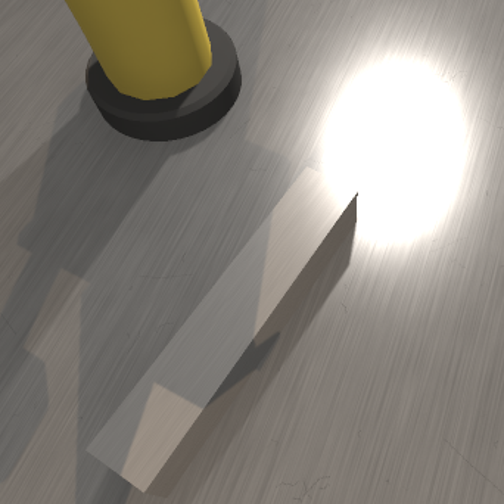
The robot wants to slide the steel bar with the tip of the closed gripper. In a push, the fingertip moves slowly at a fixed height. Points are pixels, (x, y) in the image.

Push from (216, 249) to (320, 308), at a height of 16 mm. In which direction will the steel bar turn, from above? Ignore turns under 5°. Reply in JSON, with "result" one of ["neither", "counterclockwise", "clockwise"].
{"result": "clockwise"}

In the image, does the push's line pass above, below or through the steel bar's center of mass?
Above it

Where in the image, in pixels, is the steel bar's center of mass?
(243, 317)
